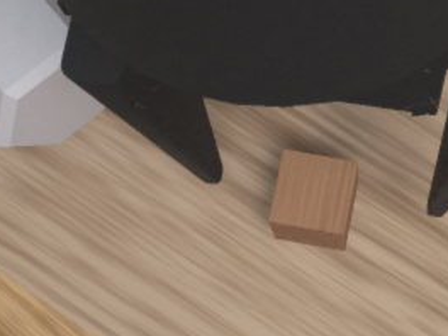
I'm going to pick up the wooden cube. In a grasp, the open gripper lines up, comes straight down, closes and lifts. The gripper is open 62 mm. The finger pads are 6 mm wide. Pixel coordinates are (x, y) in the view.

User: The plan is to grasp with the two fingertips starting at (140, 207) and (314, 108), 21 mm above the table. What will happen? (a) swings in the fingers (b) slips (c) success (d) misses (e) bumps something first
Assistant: d
